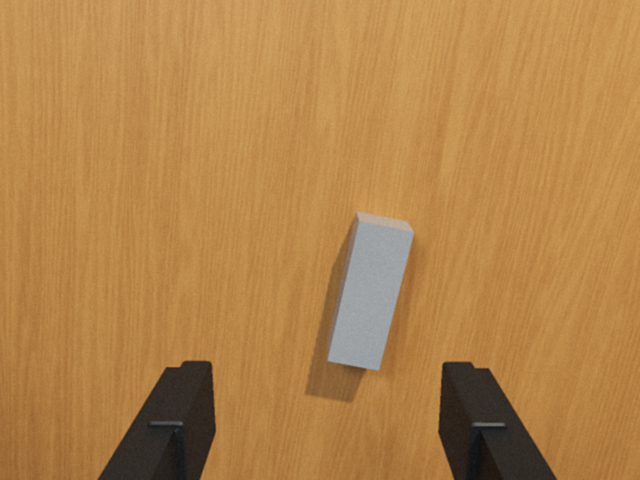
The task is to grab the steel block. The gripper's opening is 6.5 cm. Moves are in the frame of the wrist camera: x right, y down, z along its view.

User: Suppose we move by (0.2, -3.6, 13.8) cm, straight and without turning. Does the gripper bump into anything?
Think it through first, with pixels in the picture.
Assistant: Path of the gripper's tip: (326, 398) to (326, 258)
Height above the table: 14.0 cm to -0.2 cm
After 11.7 cm, a finger hits the steel block at (393, 294).
Answer: Yes.

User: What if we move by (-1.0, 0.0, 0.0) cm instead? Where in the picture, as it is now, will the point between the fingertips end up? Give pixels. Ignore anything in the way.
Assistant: (292, 398)

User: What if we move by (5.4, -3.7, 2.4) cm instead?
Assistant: (486, 265)
